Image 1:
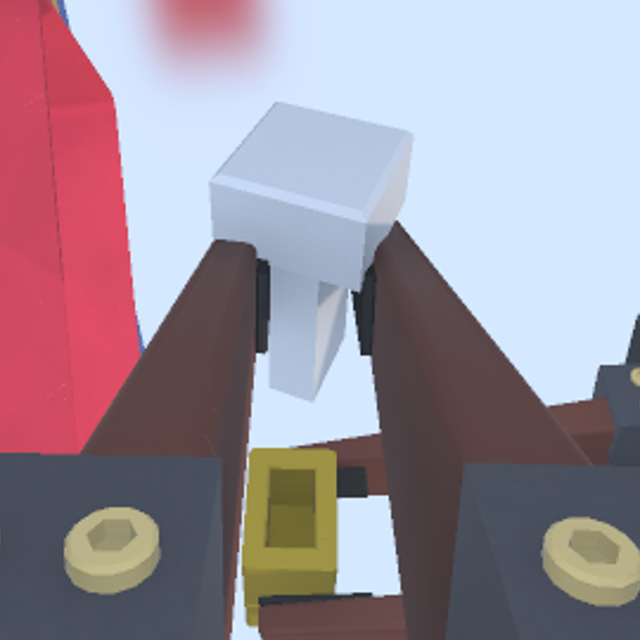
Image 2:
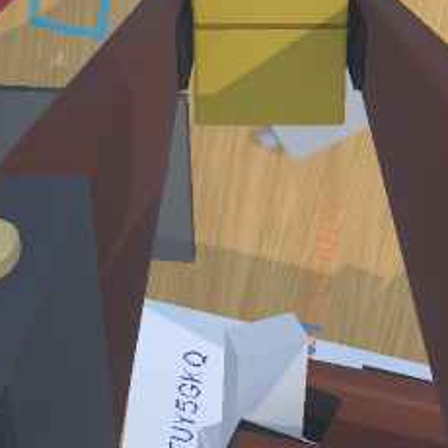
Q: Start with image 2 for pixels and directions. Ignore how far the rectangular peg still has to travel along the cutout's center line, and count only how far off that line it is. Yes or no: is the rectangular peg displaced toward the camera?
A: Yes

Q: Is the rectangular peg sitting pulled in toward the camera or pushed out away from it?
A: Pulled in toward the camera, 3 mm.

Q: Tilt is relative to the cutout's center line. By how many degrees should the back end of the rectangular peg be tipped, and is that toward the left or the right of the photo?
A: 3°, toward the right.
